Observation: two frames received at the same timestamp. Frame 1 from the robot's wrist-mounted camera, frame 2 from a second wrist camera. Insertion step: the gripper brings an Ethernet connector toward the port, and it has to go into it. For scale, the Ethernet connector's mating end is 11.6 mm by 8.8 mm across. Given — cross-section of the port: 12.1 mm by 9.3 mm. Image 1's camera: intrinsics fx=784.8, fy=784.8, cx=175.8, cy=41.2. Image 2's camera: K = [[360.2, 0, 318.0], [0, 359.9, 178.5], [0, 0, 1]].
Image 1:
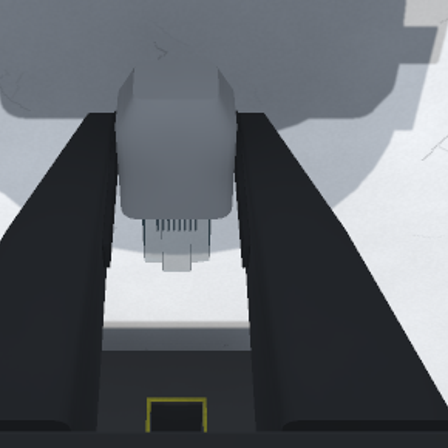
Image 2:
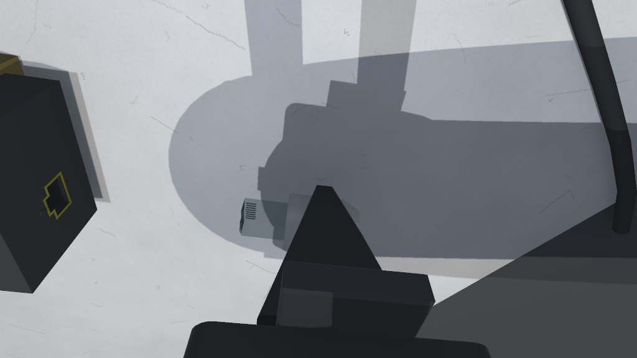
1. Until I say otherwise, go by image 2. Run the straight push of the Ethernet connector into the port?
Yes. It's lined up and straight, so slide it straight in.
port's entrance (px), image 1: (176, 416)
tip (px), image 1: (176, 247)
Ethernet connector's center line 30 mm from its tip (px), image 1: (176, 127)
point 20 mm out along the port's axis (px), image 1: (176, 369)
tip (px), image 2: (242, 216)
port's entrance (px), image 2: (58, 195)
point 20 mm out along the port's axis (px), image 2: (120, 202)
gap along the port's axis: 60.8 mm
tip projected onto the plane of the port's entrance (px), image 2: (59, 195)
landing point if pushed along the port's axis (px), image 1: (176, 415)
